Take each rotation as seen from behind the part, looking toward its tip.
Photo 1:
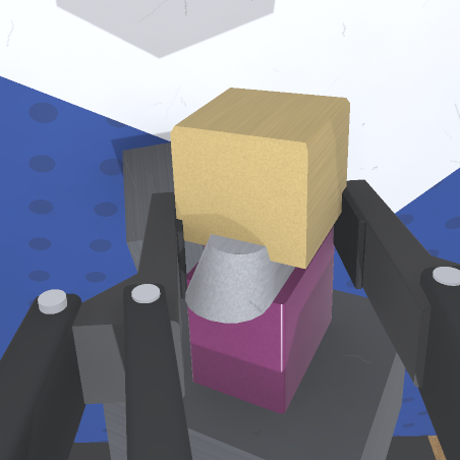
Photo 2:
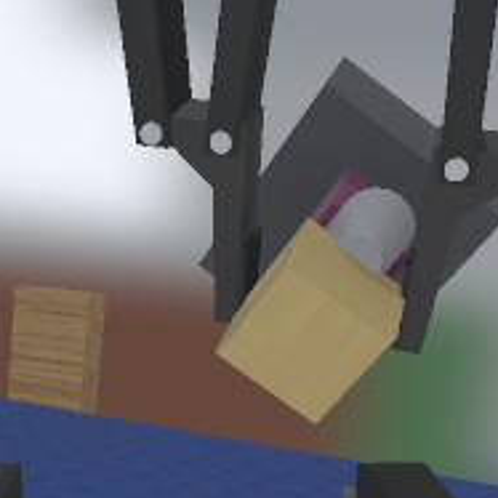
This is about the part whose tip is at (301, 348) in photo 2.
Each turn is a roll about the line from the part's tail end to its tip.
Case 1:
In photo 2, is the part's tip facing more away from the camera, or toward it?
Toward
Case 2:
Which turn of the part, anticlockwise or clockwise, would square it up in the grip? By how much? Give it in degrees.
Clockwise, 30°
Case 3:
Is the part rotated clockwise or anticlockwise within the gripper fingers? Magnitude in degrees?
Anticlockwise, 30°
